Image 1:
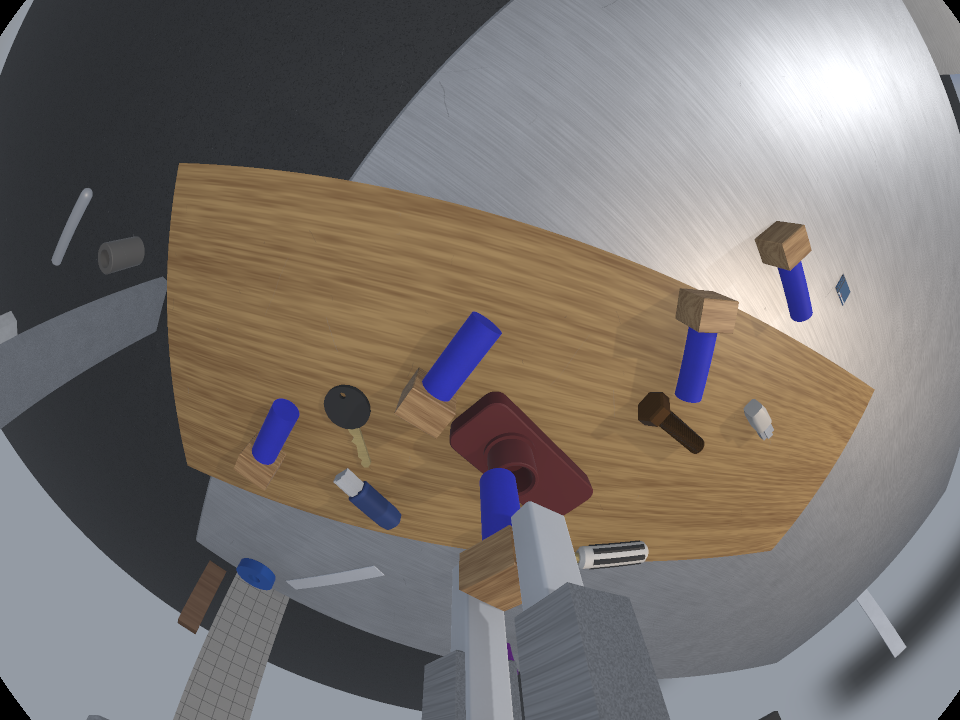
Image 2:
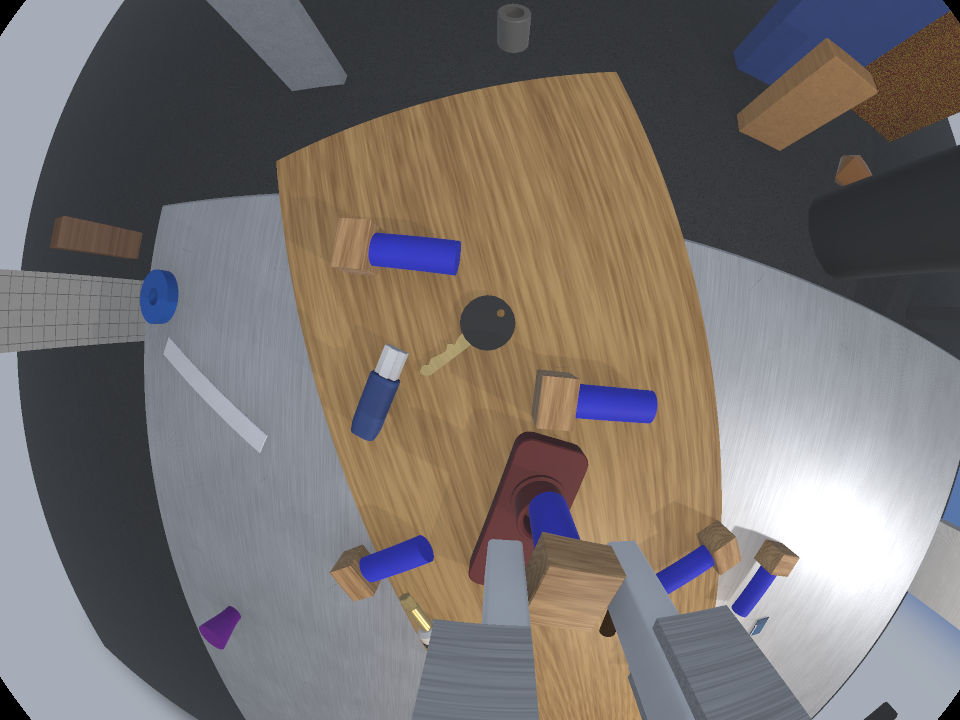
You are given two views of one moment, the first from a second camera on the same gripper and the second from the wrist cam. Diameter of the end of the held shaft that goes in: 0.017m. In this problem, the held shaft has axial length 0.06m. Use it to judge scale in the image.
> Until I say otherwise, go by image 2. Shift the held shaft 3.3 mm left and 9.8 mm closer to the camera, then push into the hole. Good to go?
No. That move goes the wrong way. Shift the held shaft 3.3 mm left and 9.8 mm farther from the camera. Then push it straight in.
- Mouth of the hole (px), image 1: (514, 482)
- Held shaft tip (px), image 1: (497, 481)
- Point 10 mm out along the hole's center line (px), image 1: (516, 495)
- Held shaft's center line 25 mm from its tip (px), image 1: (501, 520)
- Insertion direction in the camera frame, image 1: [-0.04, -0.37, 0.93]
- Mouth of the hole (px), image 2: (543, 522)
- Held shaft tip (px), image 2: (547, 508)
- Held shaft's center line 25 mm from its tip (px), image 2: (556, 539)
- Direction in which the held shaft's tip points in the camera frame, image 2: [0.04, -0.08, 1.00]
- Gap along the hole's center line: 5.8 mm
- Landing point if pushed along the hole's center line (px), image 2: (546, 502)
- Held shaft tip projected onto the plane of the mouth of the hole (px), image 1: (496, 473)
